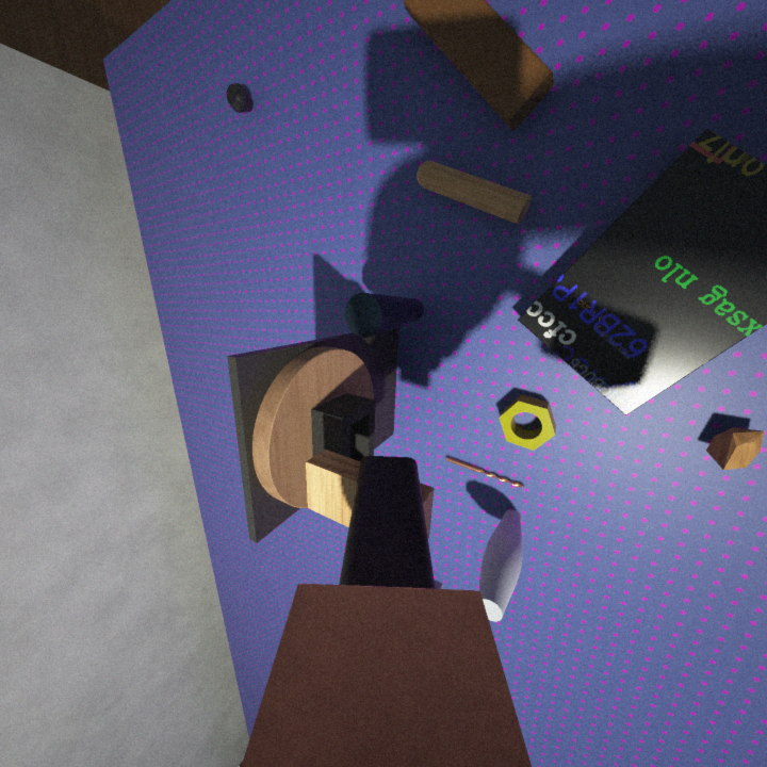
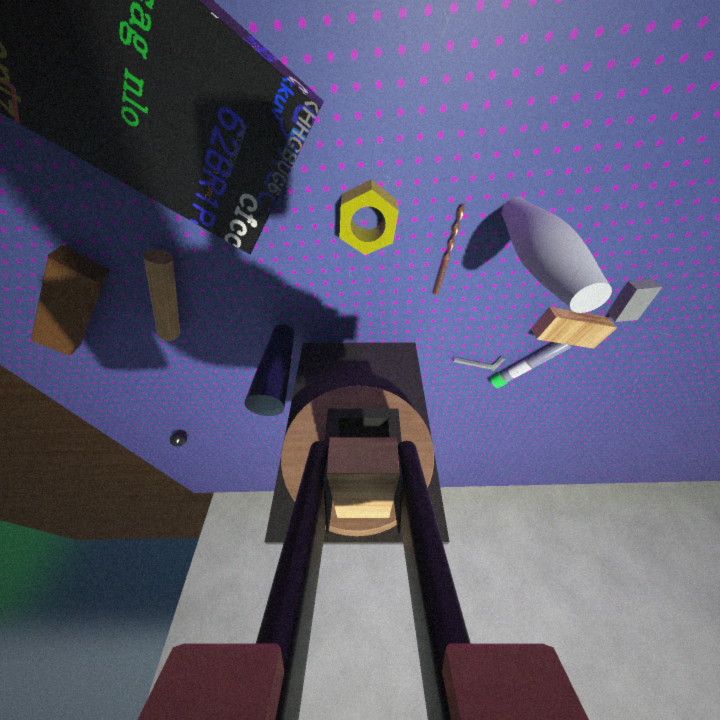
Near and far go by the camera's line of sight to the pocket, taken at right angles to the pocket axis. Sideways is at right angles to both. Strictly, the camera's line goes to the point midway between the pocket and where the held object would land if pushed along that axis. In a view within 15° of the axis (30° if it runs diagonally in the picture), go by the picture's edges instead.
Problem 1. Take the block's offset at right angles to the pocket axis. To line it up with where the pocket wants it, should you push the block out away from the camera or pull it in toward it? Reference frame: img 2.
Push out
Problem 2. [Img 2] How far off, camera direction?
38.6 mm too close to the camera.
